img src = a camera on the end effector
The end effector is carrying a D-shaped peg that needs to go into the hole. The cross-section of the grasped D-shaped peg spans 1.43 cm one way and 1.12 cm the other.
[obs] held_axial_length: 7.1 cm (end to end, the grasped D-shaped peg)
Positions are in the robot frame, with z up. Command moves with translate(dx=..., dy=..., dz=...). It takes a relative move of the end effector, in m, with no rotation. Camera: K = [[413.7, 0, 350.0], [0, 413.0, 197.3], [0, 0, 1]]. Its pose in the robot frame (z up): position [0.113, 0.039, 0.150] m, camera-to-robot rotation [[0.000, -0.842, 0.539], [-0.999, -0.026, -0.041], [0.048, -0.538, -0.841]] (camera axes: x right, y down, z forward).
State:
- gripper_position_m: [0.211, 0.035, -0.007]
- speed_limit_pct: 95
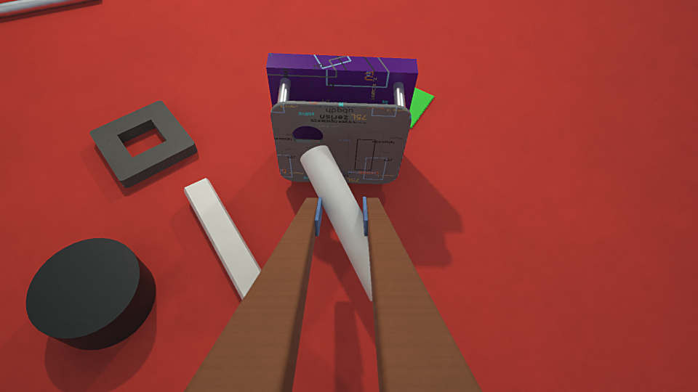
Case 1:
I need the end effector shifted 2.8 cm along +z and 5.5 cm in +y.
translate(dx=0.000, dy=0.055, dz=0.028)
